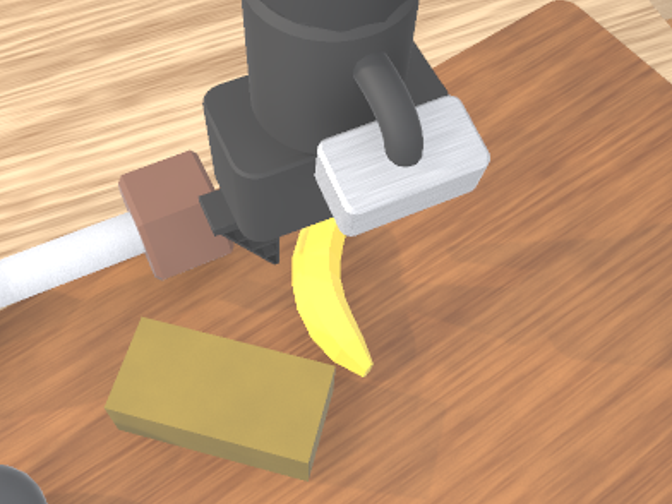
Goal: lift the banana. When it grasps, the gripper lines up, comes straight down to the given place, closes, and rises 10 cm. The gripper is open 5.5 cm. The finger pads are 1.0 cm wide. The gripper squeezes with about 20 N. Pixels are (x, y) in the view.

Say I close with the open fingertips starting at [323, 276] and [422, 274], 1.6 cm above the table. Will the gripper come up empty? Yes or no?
Yes
